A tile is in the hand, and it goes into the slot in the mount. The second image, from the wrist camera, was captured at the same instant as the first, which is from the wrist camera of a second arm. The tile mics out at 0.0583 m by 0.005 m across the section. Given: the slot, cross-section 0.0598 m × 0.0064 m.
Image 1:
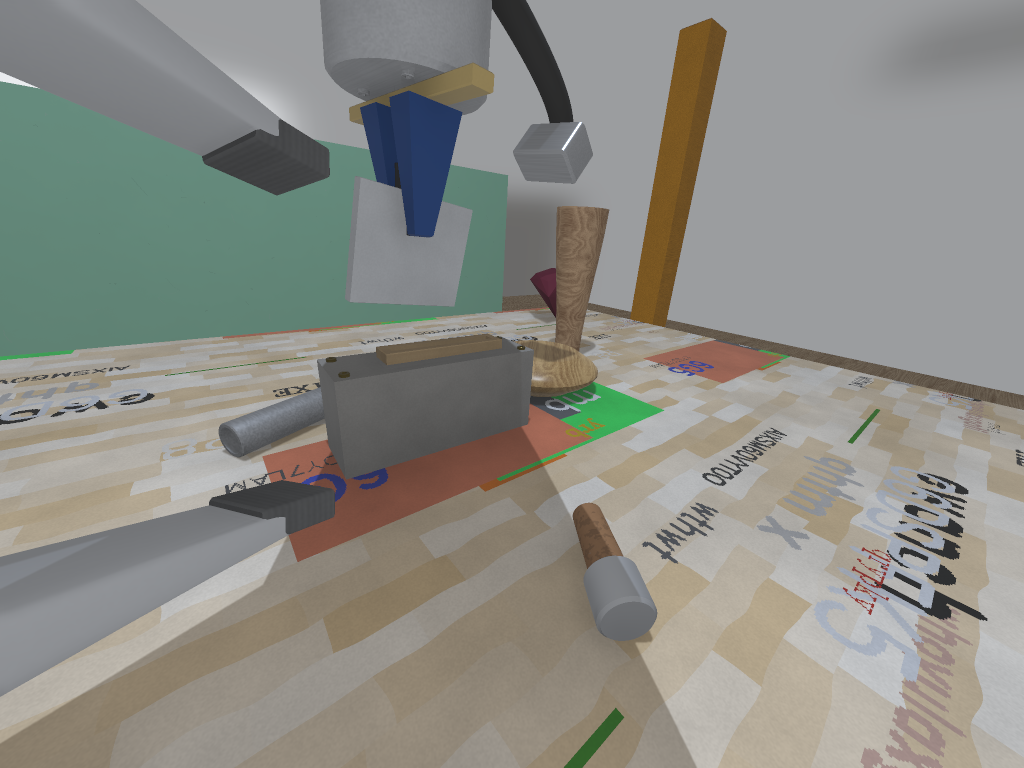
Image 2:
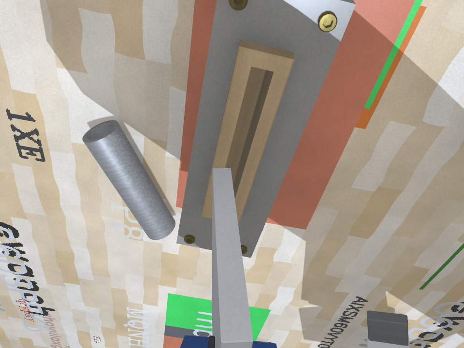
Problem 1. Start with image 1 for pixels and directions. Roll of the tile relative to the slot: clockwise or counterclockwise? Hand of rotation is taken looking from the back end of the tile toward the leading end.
counterclockwise
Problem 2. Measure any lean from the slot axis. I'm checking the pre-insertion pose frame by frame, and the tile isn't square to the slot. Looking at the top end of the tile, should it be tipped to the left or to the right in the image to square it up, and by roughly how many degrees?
To the left, about 10°
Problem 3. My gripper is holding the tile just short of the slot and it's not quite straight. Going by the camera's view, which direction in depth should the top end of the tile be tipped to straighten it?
Away from the camera
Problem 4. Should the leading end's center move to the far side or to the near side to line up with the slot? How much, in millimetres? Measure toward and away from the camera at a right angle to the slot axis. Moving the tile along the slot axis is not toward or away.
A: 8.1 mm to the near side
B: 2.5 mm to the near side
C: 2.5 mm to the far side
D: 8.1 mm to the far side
D
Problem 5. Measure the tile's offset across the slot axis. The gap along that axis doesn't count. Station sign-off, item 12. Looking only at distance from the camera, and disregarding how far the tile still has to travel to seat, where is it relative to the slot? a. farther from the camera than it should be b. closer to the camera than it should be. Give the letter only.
b
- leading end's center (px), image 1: (405, 303)
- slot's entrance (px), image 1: (443, 342)
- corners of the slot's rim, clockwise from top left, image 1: (387, 347), (485, 335), (491, 338), (391, 350)
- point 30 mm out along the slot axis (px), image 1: (442, 286)
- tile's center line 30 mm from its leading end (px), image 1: (414, 240)
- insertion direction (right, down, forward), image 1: [-0.06, 0.93, 0.36]
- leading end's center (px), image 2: (219, 244)
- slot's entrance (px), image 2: (238, 153)
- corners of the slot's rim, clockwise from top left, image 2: (251, 66), (273, 71), (230, 215), (213, 211)
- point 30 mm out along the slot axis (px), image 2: (231, 220)
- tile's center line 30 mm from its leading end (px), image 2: (225, 331)
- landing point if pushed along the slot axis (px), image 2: (226, 196)
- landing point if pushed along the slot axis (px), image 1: (407, 346)
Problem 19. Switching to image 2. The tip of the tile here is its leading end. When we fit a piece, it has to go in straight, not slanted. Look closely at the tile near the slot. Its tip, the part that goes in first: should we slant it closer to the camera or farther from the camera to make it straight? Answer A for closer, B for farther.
A
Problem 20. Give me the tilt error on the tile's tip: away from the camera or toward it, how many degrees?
Away from the camera, 7°
